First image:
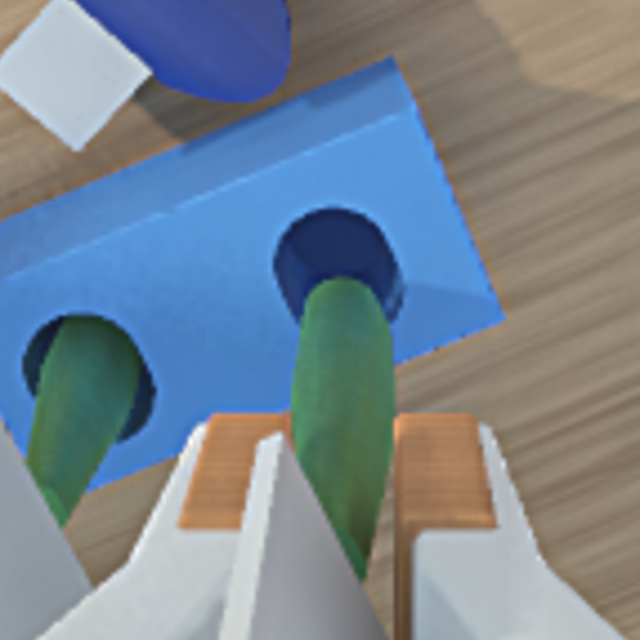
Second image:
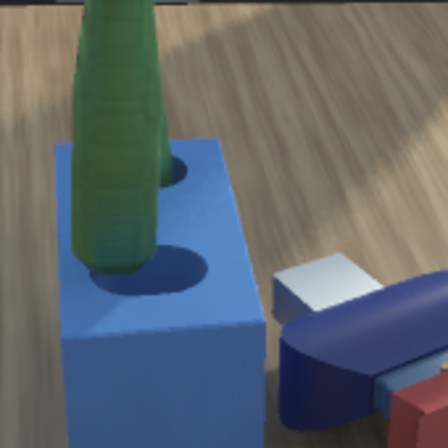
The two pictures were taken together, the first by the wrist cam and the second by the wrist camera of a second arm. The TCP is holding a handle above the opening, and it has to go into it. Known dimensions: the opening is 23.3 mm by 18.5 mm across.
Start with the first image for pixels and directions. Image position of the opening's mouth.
[339, 277]

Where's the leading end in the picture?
[349, 318]

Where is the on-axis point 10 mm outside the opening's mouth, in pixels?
[341, 299]

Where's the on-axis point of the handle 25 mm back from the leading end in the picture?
[346, 376]

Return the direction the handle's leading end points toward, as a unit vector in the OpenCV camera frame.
[0.00, -0.22, 0.98]

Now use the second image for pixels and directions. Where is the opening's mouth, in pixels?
[149, 269]

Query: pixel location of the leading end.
[114, 266]

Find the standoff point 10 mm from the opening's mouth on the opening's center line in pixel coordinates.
[147, 227]

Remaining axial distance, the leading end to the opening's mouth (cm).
0.05 cm

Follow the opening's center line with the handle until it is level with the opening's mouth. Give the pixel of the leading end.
[114, 268]

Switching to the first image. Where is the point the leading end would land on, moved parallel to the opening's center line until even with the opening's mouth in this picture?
[349, 317]

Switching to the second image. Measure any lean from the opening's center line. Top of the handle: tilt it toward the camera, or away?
Toward

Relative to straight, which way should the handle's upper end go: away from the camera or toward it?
Its upper end should go toward the camera.

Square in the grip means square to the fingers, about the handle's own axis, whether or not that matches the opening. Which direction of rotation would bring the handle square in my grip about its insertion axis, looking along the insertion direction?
Clockwise

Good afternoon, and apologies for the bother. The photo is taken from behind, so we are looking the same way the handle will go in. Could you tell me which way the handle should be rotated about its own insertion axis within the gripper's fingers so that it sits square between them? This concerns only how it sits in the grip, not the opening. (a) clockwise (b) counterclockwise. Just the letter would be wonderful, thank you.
a

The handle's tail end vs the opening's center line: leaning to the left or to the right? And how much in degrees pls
3 deg right

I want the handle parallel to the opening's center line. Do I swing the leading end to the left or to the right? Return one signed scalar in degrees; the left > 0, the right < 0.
-3

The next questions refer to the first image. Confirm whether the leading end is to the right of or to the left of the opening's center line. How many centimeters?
0.07 cm right

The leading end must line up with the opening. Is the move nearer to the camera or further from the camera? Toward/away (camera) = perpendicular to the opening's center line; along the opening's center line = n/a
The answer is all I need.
nearer

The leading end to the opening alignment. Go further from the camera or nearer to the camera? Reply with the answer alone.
nearer

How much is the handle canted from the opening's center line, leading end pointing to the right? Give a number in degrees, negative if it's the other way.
3
